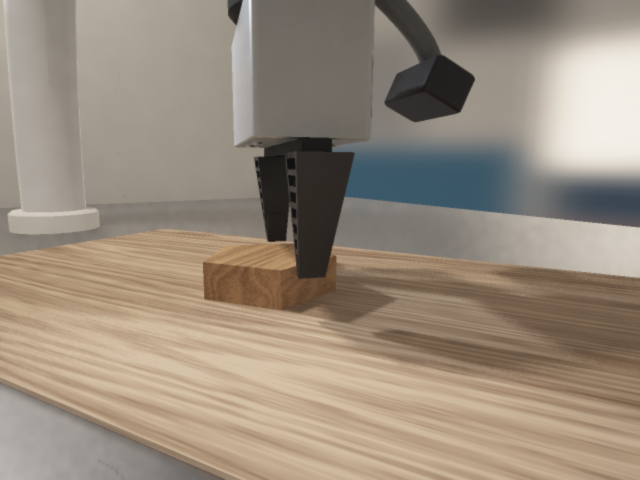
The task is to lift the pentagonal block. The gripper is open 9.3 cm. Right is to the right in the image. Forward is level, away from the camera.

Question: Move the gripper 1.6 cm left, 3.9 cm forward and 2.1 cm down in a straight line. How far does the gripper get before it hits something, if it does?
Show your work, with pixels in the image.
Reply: Path of the gripper's tip: (290, 255) to (271, 273)
Height above the table: 2.1 cm to 0.0 cm
After 1.8 cm, a finger hits the pentagonal block at (286, 268).
Answer: About 1.8 cm
